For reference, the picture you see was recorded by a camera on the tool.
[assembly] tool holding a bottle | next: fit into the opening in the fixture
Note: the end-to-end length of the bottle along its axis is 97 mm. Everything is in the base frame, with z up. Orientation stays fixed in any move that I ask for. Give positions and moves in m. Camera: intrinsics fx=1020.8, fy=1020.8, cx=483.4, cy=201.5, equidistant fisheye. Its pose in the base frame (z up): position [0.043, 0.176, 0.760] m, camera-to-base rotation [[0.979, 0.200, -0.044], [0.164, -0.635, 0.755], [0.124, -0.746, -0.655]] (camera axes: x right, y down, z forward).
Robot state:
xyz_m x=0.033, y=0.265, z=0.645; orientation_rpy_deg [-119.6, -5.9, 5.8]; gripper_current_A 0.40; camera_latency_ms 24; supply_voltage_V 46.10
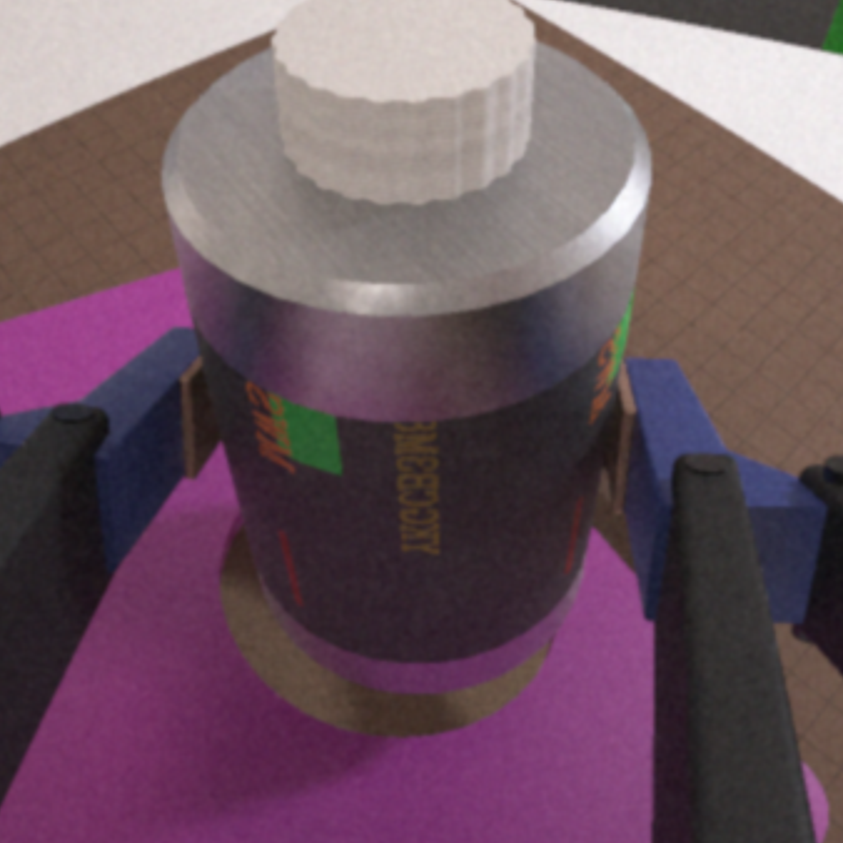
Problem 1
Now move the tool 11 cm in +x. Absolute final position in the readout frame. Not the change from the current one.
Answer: x=0.143, y=0.265, z=0.645

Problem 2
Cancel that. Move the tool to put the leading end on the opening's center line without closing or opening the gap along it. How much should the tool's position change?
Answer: x=-0.004, y=0.003, z=0.000

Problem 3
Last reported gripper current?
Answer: 0.40 A
